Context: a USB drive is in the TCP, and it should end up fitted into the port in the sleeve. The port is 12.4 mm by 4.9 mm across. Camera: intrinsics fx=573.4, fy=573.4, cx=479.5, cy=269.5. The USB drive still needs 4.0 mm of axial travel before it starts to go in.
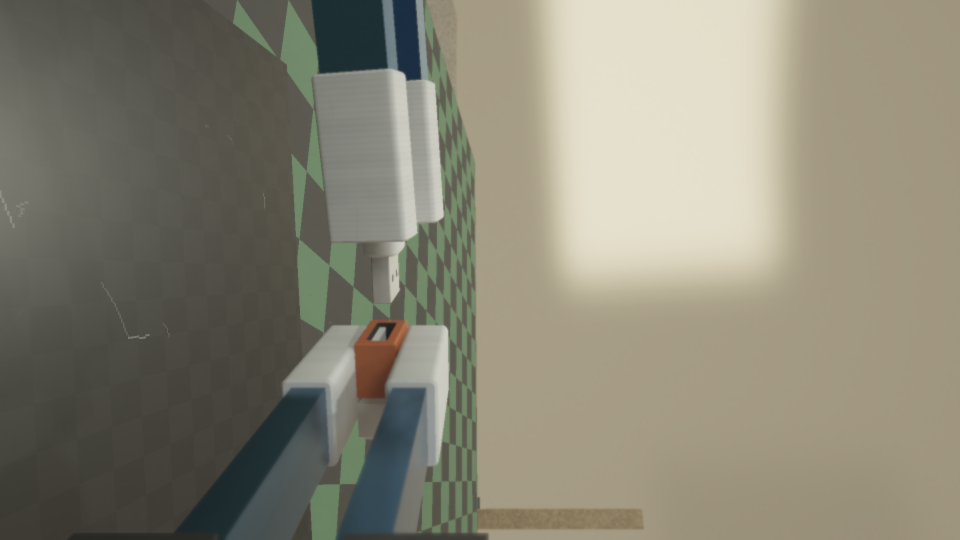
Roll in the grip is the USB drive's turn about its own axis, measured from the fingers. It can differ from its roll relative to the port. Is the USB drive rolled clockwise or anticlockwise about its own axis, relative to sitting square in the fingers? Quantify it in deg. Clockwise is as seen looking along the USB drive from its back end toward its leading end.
anticlockwise, 8°
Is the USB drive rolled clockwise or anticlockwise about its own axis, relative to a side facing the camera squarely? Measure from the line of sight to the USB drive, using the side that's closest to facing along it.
clockwise
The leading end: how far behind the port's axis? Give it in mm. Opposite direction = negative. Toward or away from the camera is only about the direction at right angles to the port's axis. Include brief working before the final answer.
Leading end at [386, 297], port at [382, 331]
Gap along the axis ≈ 4.0 mm
Pushed straight in, it lands at [387, 311]
Its miss has a component of 18.7 px away from the viewer
Scale that way ≈ 1.27 px/mm
Offset = 18.7 / 1.27 = 14.7 mm
=> 14.7
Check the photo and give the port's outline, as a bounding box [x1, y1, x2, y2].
[365, 322, 397, 340]
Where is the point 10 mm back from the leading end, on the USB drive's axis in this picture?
[385, 258]
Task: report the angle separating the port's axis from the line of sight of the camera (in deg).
71°
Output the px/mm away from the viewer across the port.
1.4
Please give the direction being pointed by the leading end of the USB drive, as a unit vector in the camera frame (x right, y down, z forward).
[0.01, 0.97, 0.23]
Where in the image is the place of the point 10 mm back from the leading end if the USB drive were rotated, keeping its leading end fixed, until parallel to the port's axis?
[385, 258]
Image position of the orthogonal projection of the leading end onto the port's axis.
[381, 314]
